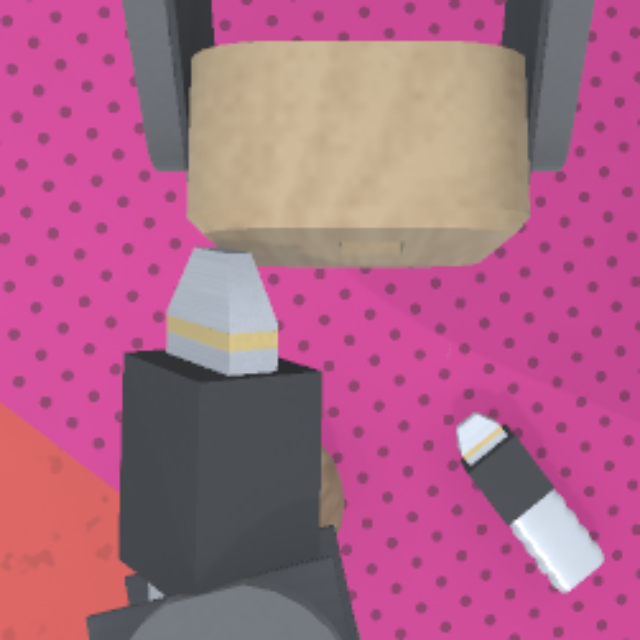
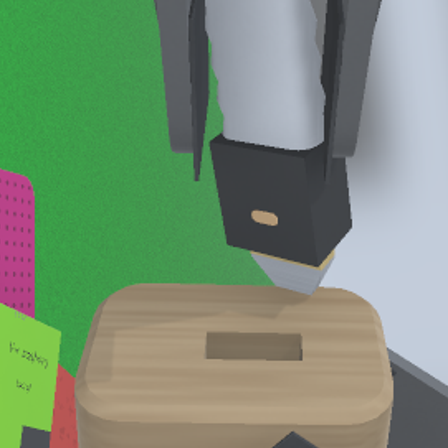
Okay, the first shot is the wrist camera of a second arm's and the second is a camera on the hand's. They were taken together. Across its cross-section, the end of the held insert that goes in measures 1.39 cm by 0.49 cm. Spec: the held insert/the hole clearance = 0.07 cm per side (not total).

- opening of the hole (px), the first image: [372, 248]
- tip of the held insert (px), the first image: [222, 250]
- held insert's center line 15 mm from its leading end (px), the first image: [218, 410]
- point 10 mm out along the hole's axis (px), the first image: [372, 350]
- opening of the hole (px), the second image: [253, 346]
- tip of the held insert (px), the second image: [296, 286]
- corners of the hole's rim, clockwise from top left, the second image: [206, 331], [301, 333], [302, 360], [204, 359]
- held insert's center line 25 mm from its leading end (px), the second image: [279, 160]
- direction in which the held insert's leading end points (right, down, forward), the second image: [0.12, 0.92, 0.38]
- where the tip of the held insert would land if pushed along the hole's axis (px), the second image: [296, 289]
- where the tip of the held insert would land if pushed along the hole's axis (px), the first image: [222, 241]
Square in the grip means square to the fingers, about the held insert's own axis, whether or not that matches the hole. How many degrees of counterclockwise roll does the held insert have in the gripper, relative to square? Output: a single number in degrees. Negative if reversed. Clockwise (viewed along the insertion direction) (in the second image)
-31
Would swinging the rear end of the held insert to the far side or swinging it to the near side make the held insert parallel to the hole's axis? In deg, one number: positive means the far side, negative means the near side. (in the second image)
0
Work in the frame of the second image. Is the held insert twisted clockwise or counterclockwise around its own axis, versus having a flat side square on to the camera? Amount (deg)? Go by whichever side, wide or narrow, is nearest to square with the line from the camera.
35° clockwise
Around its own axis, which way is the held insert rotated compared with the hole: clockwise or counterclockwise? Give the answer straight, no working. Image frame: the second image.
clockwise
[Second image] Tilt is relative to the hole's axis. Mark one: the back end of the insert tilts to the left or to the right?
left
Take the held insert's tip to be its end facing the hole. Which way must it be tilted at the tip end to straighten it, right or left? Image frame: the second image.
left
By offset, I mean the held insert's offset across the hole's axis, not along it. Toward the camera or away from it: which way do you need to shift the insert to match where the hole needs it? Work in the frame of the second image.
Toward
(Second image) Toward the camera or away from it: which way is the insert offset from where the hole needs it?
Away
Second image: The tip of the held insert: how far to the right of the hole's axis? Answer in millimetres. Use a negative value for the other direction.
6.6
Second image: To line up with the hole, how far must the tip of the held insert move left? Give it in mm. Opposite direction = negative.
6.6
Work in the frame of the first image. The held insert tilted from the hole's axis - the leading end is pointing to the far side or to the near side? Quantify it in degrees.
10° to the near side
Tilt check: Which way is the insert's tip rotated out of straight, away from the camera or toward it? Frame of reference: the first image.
The tip is rotated 10° toward the camera.
